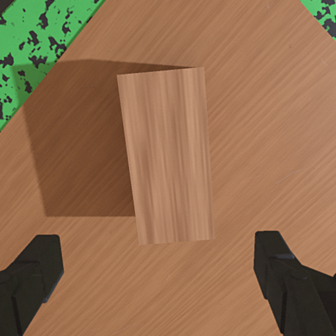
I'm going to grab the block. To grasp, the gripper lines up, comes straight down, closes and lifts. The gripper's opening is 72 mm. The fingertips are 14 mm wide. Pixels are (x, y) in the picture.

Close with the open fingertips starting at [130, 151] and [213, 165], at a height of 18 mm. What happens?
It's held firmly, and lifts cleanly.
